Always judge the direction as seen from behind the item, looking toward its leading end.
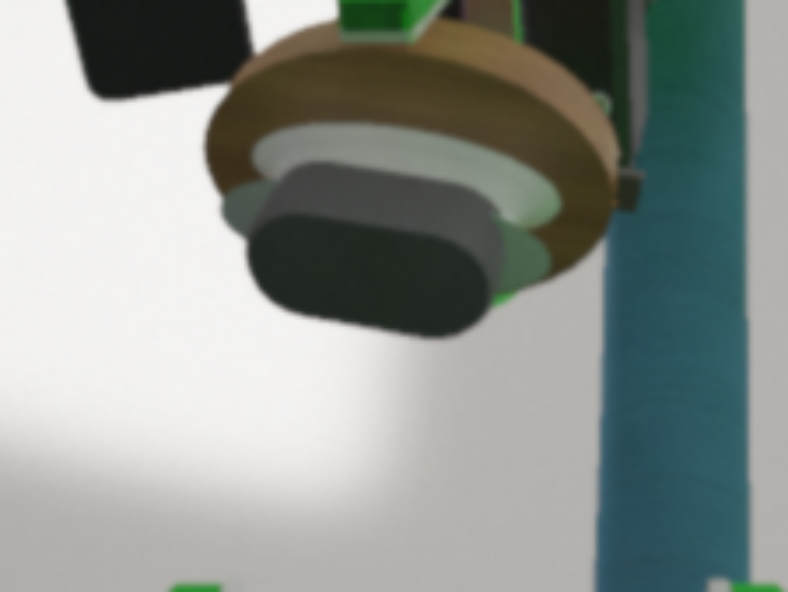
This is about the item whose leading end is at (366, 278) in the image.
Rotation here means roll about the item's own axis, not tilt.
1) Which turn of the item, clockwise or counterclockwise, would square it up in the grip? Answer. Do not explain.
clockwise
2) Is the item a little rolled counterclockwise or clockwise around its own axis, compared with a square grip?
counterclockwise
